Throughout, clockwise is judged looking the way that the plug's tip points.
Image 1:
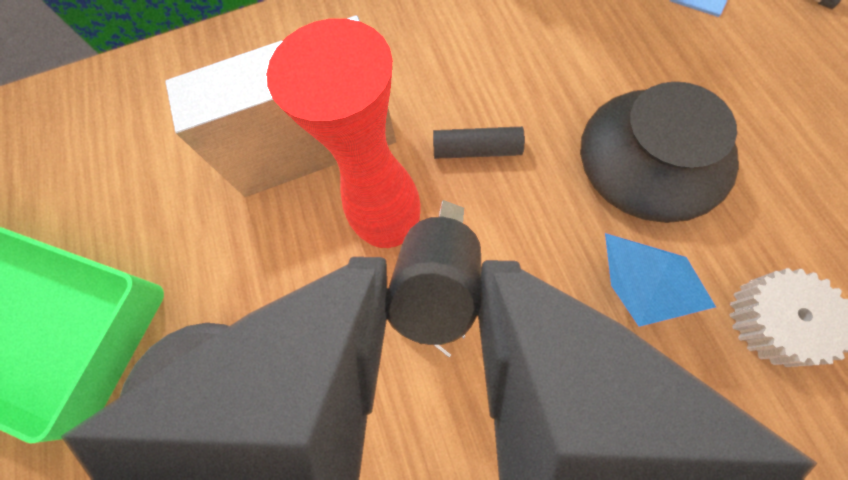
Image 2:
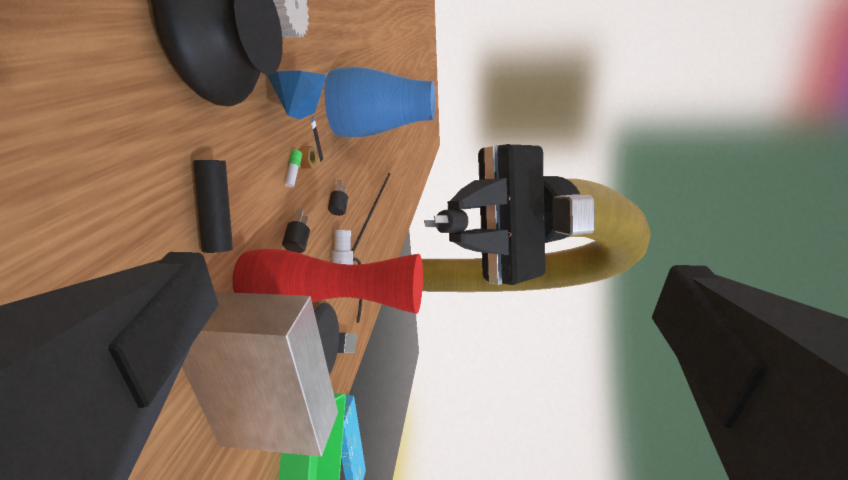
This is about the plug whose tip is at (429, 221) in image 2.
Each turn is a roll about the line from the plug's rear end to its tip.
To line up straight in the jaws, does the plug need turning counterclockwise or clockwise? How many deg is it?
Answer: counterclockwise, 19°
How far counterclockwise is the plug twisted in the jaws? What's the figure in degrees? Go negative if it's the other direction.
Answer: -19
